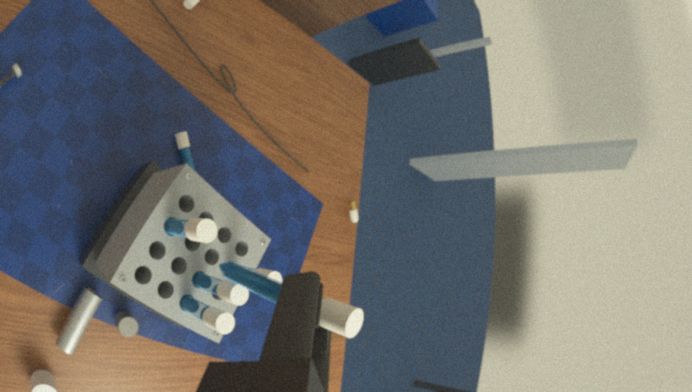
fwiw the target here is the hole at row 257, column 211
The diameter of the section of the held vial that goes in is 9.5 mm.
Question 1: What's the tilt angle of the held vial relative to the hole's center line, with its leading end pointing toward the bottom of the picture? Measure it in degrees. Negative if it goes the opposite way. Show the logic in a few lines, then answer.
Leading end at [220, 265]
50 mm back along its center line: [286, 296]
If it were straight, that would be at [282, 280]
The difference has a component of 14.4 px toward the bottom of the picture
At about 2.37 px/mm, that's 14.4 / 2.37 = 6.1 mm
Its tail end leans asin(6.1 / 50) = 7° that way, so its leading end points toward the top of the picture
Answer: -7
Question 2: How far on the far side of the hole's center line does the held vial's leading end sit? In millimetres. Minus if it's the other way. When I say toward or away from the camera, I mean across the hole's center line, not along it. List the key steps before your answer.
Leading end at [220, 265], hole at [211, 257]
Gap along the axis ≈ 37.2 mm
Pushed straight in, it lands at [191, 257]
Its miss has a component of 19.9 px nearer to the camera
Scale that way ≈ 1.38 px/mm
Offset = 19.9 / 1.38 = 14.4 mm
Answer: -14.4
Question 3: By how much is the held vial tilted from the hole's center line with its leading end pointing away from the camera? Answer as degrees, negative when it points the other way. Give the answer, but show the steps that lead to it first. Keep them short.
Leading end at [220, 265]
50 mm back along its center line: [286, 296]
If it were straight, that would be at [282, 280]
The difference has a component of 8.0 px further from the camera
At about 1.77 px/mm, that's 8.0 / 1.77 = 4.5 mm
Its tail end leans asin(4.5 / 50) = 5° that way, so its leading end points nearer to the camera
Answer: -5
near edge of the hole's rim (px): [204, 255]
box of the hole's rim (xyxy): [204, 248, 219, 265]
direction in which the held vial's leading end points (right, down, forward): [-0.82, -0.10, 0.57]
